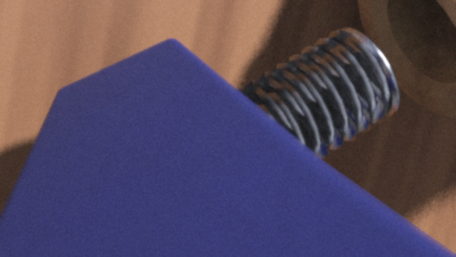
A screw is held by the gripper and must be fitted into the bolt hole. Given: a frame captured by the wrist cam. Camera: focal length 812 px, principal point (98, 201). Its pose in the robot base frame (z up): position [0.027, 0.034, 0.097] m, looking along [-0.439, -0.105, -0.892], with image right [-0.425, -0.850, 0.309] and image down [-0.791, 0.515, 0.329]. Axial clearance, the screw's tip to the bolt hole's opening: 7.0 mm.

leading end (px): (366, 71)
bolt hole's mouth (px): (416, 39)
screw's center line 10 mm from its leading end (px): (294, 115)
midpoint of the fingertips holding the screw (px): (163, 163)
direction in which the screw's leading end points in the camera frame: [0.85, -0.52, 0.10]
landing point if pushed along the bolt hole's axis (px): (416, 40)
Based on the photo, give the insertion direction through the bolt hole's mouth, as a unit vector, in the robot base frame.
[0.00, -1.00, 0.00]
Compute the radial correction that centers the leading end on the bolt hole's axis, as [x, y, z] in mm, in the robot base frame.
[0.1, 0.0, 0.0]
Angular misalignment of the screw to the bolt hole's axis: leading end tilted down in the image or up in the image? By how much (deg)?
0°
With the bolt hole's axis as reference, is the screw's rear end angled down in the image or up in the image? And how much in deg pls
0°
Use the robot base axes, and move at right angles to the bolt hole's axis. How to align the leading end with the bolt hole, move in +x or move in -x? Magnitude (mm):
0 mm
